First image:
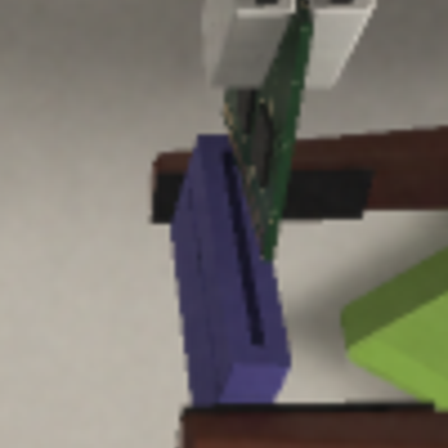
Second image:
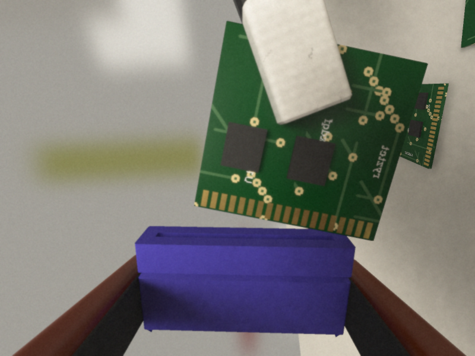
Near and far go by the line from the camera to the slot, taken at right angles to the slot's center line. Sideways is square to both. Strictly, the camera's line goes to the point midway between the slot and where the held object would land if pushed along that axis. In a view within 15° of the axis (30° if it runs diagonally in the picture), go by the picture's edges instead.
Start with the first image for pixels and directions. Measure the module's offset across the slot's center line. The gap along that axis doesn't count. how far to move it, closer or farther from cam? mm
closer, 8.4 mm
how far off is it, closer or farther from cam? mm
farther, 8.4 mm
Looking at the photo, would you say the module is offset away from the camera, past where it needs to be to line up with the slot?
Yes
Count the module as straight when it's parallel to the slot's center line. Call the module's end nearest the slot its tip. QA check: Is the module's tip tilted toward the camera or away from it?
The tip is tilted 8° toward the camera.
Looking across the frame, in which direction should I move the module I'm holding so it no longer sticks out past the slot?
To the right.
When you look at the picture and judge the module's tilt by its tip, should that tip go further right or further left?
The tip should go further left.
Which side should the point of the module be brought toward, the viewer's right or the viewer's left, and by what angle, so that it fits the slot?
The viewer's left, 9°
